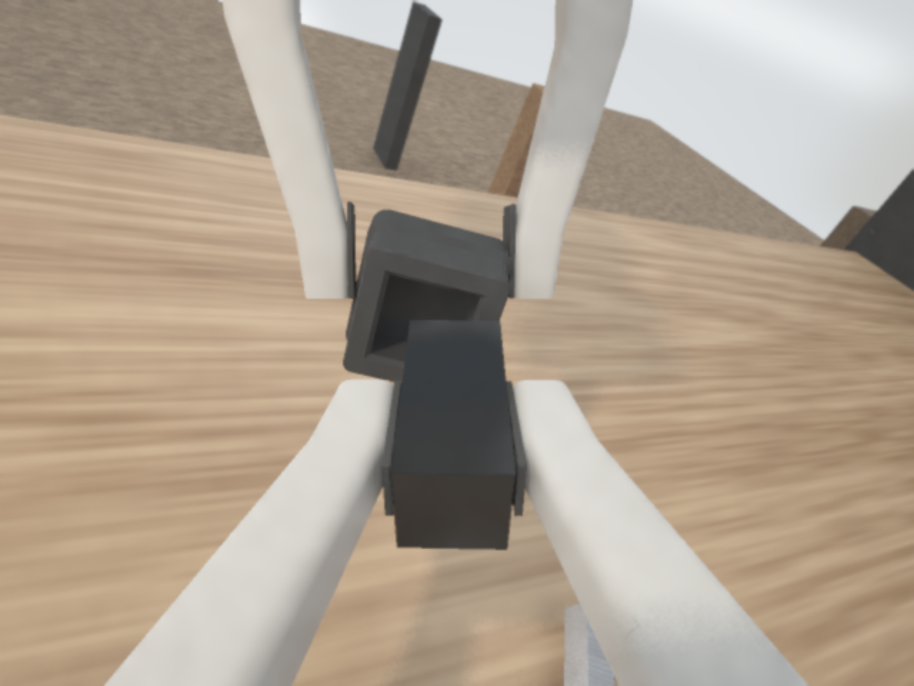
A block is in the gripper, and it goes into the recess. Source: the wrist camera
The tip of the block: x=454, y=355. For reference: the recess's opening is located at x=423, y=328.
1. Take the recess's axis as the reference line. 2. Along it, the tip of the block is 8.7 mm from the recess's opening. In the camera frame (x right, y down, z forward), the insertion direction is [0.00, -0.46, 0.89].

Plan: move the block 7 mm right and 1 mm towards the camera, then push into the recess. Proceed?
Not yet. That move goes the wrong way. Swing the block's back end 7 deg towards the camera, pivoting on its tip. Roll it 15 deg clockwise, as seen from its back end. Shift the block 7 mm left and 1 mm towards the camera. Then push it straight in.

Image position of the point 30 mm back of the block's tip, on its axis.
x=453, y=470

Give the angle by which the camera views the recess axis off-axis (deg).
28 deg

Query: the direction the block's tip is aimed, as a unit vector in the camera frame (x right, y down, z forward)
[0.02, -0.57, 0.82]

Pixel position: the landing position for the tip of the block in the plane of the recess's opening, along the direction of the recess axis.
x=454, y=335

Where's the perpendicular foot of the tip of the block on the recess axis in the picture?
x=421, y=348
